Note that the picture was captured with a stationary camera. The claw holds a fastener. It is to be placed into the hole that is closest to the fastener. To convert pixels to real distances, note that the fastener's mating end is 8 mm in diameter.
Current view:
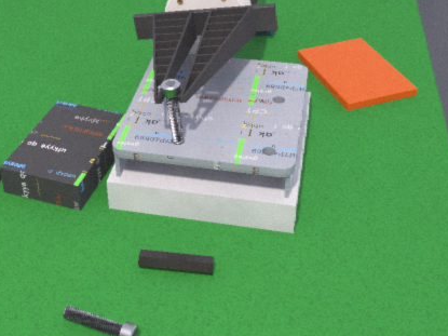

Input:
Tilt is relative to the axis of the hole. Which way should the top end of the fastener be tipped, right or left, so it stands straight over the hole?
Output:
It should be tipped right.
